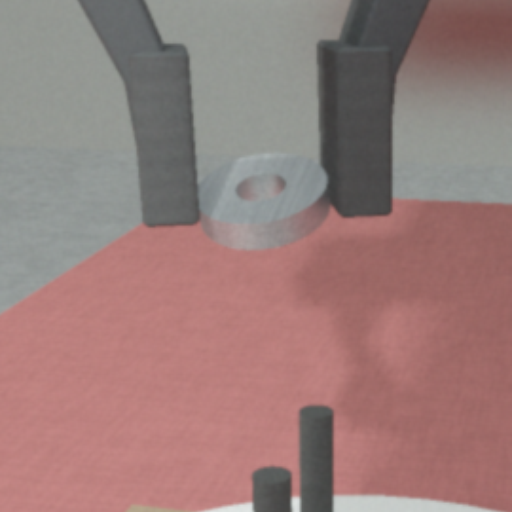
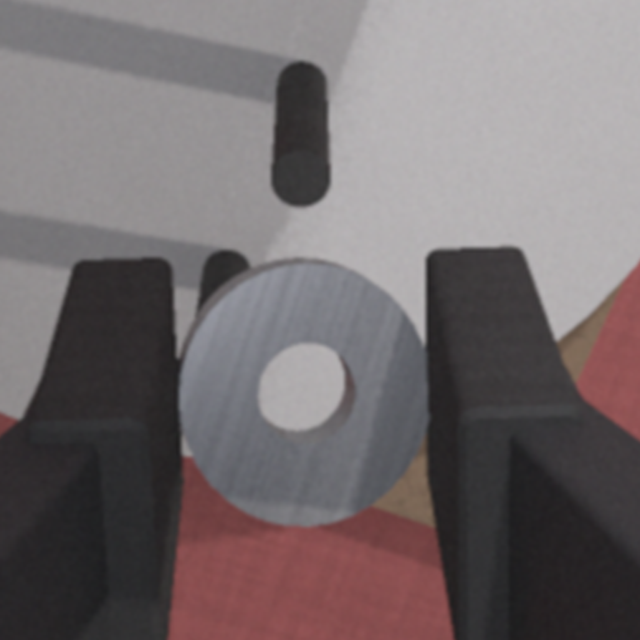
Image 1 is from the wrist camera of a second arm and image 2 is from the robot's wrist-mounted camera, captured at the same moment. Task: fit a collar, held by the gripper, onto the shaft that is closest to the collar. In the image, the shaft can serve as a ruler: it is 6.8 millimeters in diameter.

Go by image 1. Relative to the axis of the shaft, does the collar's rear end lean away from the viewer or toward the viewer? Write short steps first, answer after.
If it were straight, the collar would be seen about 77° from end-on
It's seen about 59° from end-on
Its rear end leans 77 - 59 = 18° toward the viewer, so its leading end points away from the viewer
Answer: toward
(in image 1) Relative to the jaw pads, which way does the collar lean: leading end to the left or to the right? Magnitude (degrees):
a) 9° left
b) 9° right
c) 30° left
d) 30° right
b
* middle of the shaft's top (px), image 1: [271, 474]
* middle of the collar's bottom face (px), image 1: [265, 213]
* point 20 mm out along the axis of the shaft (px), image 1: [269, 362]
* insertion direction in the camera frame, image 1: [-0.01, 0.93, 0.38]
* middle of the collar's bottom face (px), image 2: [297, 381]
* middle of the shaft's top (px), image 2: [300, 179]
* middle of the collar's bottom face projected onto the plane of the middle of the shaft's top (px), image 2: [300, 174]
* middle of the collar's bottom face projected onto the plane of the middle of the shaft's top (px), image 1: [272, 476]
